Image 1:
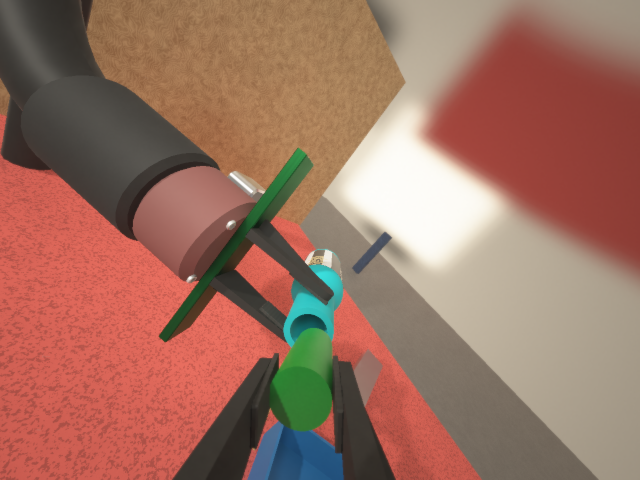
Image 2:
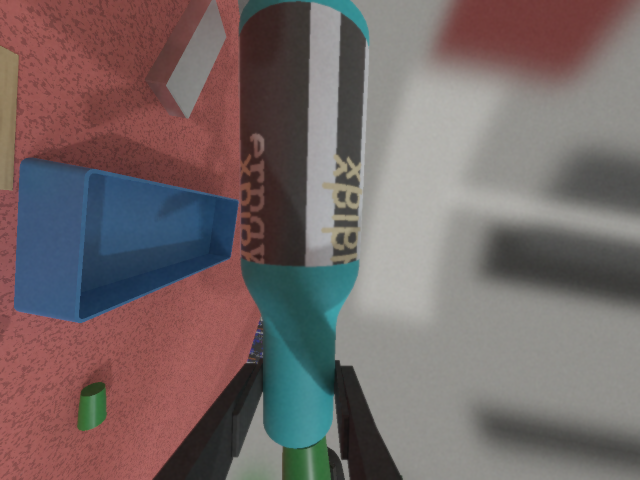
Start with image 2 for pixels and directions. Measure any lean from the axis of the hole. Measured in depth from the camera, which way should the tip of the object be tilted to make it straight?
Toward the camera
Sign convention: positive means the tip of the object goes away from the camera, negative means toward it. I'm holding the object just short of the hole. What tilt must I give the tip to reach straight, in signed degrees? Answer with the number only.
-7
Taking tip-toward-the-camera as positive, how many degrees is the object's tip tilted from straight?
-7 degrees
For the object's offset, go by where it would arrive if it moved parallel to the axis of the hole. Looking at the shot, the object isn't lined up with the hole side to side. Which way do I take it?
Left
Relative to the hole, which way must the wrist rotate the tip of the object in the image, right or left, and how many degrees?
Right, 4 degrees
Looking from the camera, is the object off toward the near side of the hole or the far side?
Far side
